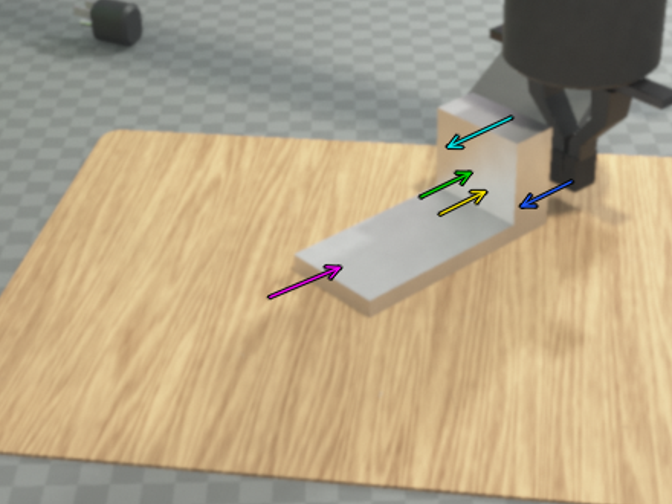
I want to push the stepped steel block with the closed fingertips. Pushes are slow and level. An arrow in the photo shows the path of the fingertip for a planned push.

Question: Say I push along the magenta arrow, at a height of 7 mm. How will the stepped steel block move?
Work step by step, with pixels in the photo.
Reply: The push goes from [269, 297] to [339, 267].
In the photo, it goes mostly right.
The center of mass is at [457, 198]. Projected to the push's height, it's at [457, 218].
The push's line passes through the center of mass.
Pushing right, through the center of mass, slides it with almost no turn.
Answer: It slides along with almost no turn.
